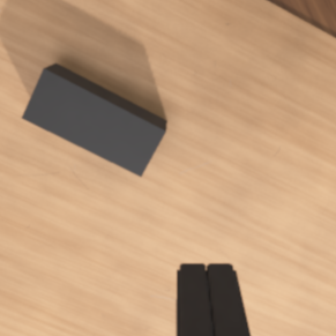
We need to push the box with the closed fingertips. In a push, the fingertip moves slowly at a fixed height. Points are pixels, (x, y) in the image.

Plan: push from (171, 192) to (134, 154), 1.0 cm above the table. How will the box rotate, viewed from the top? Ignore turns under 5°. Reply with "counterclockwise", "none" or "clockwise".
none
